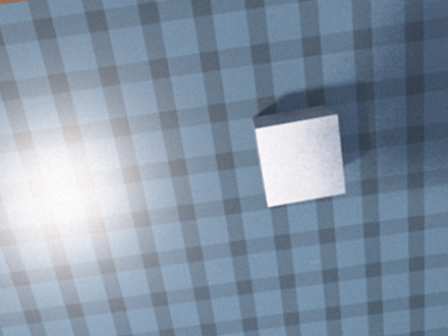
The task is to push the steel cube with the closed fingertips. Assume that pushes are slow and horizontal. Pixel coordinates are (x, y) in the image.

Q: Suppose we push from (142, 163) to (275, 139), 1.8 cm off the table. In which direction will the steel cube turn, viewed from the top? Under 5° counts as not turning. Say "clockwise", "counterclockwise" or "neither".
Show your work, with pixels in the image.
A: In the image, it goes mostly right.
The center of mass is at (296, 153).
The push's line passes above the center of mass.
Pushing right, above the center of mass, turns it clockwise.
Answer: clockwise
